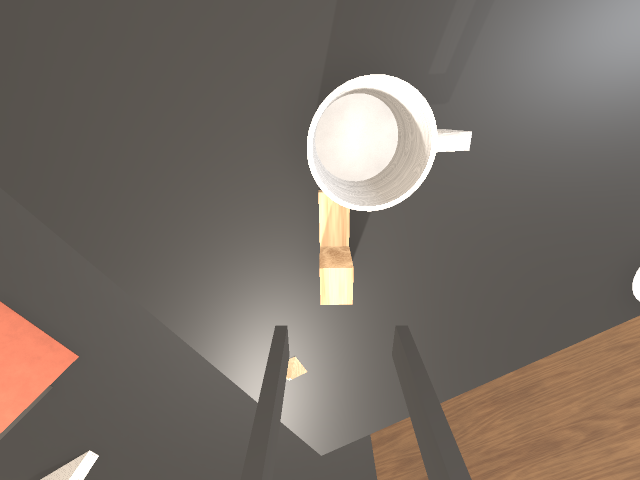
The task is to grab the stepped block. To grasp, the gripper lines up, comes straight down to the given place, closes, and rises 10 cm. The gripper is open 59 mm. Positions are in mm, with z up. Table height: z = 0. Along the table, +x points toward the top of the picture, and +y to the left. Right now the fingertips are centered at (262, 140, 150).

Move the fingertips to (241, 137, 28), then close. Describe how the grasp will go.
It's held firmly, and lifts cleanly.

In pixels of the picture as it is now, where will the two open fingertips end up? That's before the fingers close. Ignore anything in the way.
(306, 266) and (365, 266)

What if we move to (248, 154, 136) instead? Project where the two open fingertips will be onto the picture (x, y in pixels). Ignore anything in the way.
(271, 339) and (364, 339)

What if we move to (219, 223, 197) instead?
(107, 478) and (231, 479)

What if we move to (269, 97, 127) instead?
(360, 304) and (454, 304)

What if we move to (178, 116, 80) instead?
(327, 354) and (392, 353)

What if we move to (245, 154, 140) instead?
(269, 348) and (364, 348)

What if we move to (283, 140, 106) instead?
(294, 268) and (381, 268)

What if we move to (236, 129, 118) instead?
(310, 334) and (394, 334)

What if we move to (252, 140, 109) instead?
(296, 307) and (378, 307)
